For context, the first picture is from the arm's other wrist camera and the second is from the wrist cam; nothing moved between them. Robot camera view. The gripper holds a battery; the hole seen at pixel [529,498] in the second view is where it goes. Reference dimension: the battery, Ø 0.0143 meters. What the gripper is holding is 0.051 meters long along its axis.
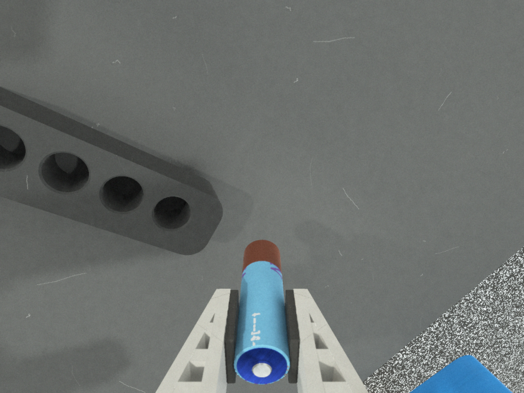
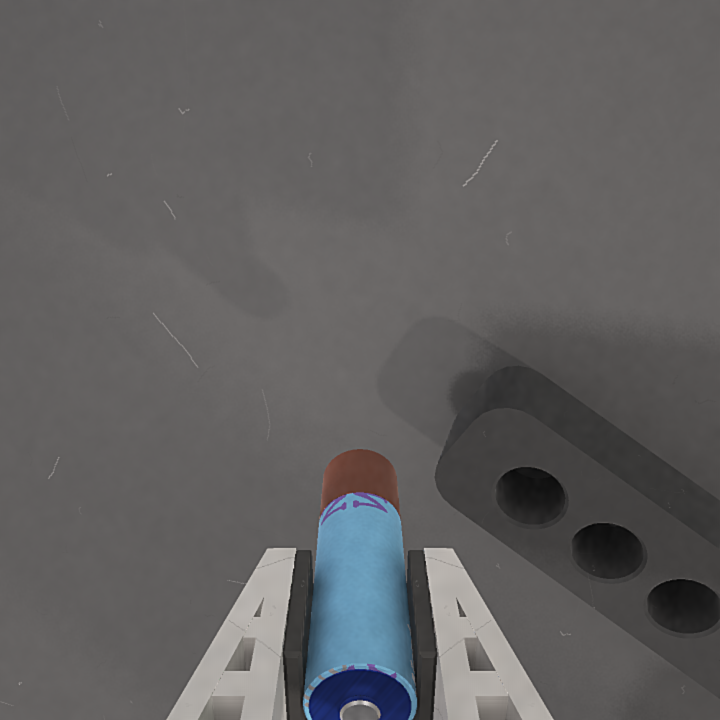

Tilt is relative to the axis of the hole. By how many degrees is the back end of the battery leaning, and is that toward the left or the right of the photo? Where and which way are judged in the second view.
17°, toward the right.
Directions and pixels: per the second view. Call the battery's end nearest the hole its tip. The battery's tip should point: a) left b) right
b
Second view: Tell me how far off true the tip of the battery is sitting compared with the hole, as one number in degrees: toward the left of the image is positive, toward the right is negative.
17°
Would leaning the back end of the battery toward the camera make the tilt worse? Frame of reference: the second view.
Yes
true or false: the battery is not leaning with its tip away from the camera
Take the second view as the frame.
false
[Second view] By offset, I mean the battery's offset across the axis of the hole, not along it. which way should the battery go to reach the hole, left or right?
right
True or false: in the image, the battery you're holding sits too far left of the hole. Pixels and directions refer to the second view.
True
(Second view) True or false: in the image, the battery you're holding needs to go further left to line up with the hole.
False
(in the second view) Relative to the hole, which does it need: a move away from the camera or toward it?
away
